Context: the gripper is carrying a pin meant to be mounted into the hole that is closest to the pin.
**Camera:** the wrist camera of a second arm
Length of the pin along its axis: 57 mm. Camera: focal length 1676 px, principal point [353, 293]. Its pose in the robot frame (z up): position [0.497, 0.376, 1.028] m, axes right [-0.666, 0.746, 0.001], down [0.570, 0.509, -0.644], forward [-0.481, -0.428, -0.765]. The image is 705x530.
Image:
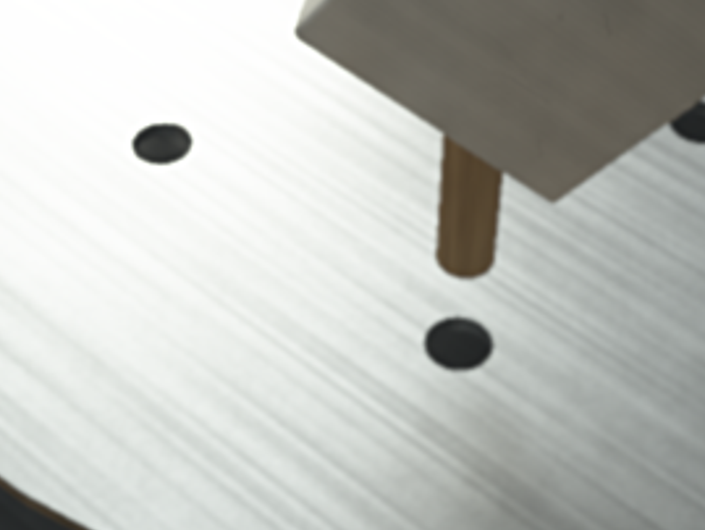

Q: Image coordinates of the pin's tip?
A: [465, 256]
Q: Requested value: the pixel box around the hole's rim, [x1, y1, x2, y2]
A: [423, 316, 493, 371]
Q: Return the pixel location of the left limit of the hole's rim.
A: [423, 341]
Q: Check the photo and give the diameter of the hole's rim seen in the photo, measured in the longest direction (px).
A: 70
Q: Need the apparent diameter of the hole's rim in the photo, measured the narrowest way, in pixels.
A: 54
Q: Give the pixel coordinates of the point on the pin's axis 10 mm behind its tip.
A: [471, 172]
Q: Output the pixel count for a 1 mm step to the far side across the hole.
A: 8.8
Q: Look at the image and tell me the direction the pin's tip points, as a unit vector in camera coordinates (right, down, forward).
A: [0.00, 0.64, 0.76]
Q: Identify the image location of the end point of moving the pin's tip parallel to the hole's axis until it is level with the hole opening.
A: [458, 346]
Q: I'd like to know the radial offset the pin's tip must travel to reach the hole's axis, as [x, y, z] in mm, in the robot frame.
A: [-0.3, -0.2, 0.0]
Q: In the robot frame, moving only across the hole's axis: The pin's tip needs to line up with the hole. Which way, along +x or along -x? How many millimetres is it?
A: 0 mm
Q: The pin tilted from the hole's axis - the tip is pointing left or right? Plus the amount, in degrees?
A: 0.0 degrees
